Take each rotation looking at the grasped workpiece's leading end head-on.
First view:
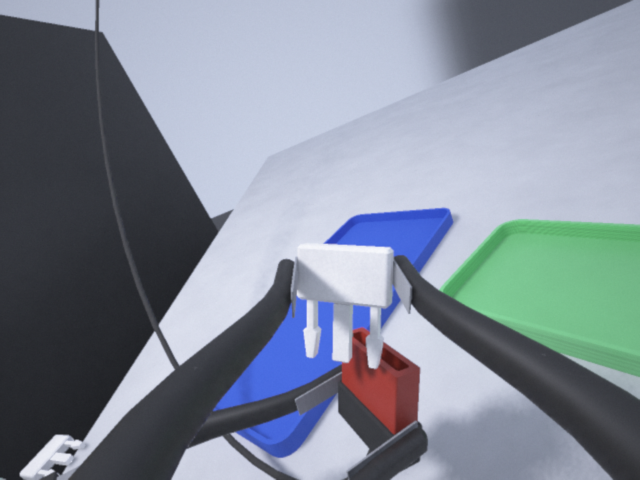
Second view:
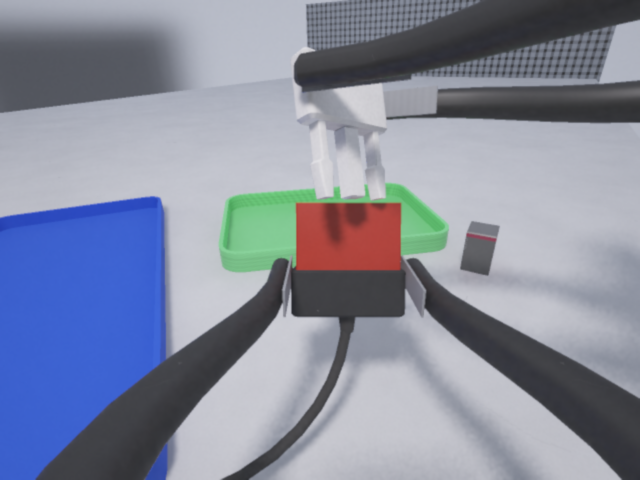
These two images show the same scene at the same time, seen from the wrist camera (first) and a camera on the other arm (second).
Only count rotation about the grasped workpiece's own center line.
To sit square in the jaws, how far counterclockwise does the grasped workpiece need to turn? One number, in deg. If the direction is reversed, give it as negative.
-21
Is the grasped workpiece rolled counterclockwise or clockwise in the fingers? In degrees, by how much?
counterclockwise, 21 degrees
